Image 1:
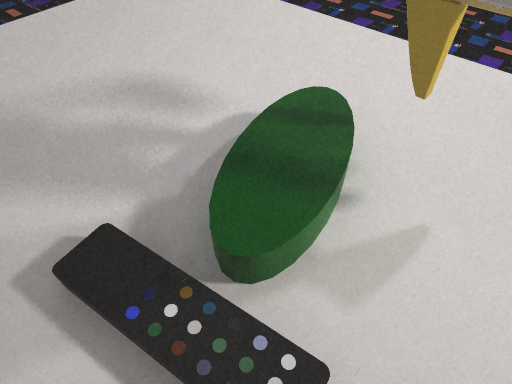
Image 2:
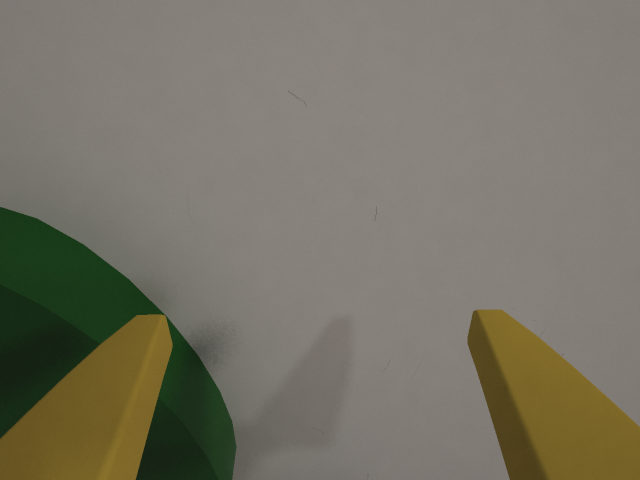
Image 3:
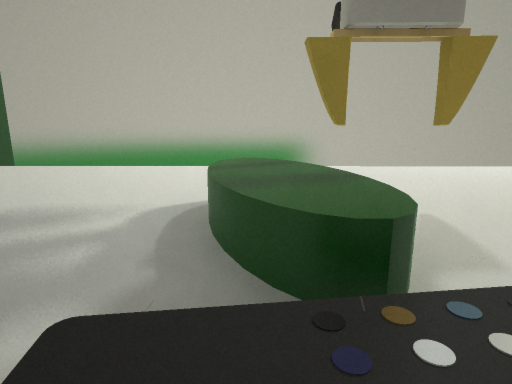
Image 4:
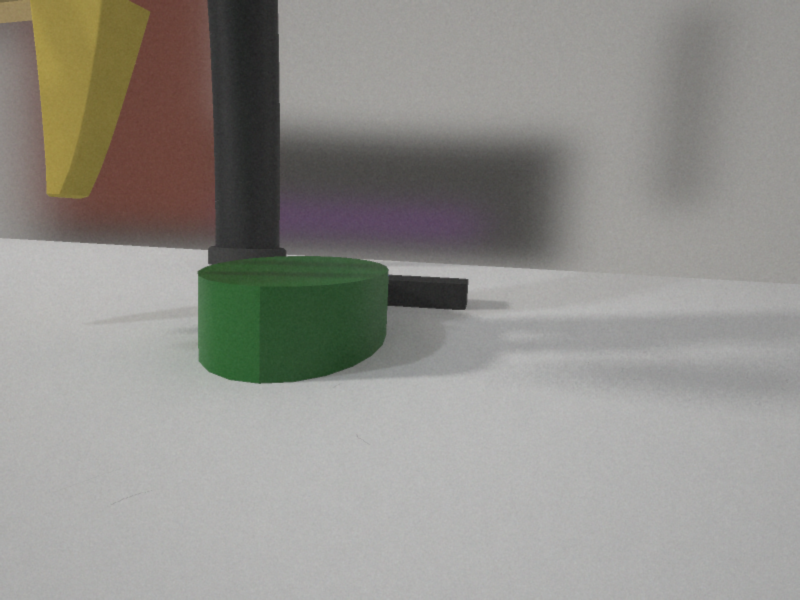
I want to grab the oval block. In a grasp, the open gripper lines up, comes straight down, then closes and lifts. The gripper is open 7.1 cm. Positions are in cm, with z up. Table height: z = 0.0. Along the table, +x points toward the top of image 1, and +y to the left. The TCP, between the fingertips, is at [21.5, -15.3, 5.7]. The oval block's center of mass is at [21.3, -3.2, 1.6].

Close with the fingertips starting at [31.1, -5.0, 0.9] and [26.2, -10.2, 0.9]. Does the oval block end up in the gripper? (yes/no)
no
